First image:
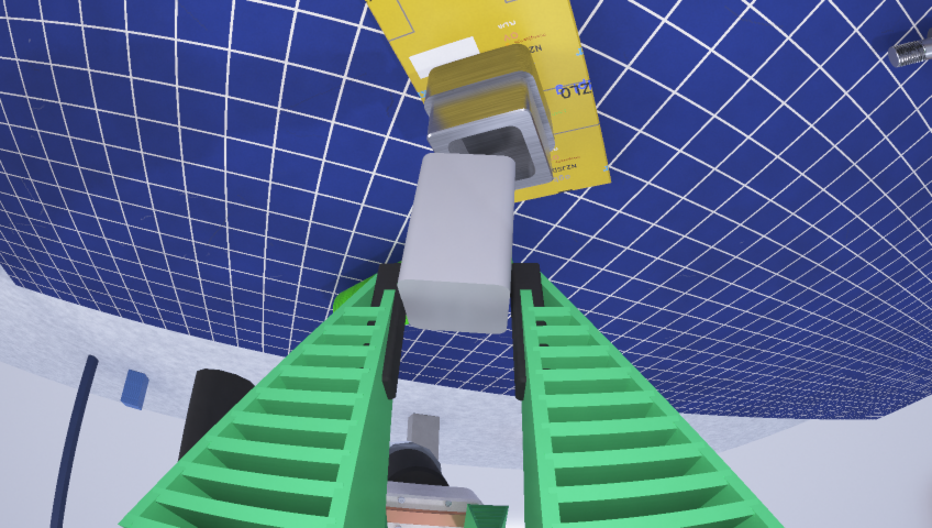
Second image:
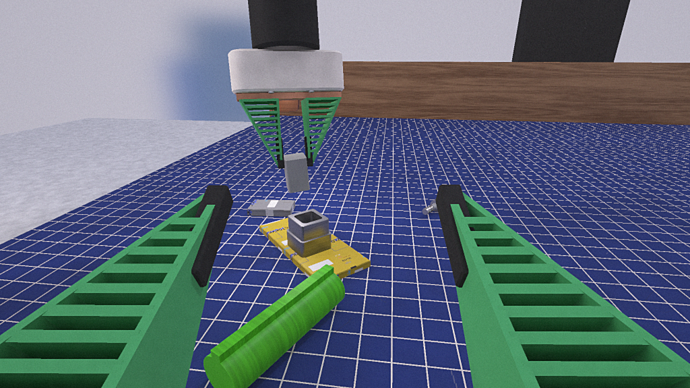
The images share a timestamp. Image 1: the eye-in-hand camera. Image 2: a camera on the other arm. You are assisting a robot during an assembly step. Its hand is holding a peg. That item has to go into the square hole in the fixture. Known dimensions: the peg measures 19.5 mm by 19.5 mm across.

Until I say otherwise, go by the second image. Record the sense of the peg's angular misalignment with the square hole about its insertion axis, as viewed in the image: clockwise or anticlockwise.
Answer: clockwise
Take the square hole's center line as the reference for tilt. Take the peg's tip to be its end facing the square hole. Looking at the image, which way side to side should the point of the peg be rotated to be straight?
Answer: Left
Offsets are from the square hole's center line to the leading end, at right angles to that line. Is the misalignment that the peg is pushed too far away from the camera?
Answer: Yes
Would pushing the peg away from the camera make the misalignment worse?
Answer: Yes
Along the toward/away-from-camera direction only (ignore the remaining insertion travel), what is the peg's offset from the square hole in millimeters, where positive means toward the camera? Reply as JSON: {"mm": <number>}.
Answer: {"mm": -13.9}
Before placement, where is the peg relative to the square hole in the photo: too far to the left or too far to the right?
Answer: It's too far to the left.
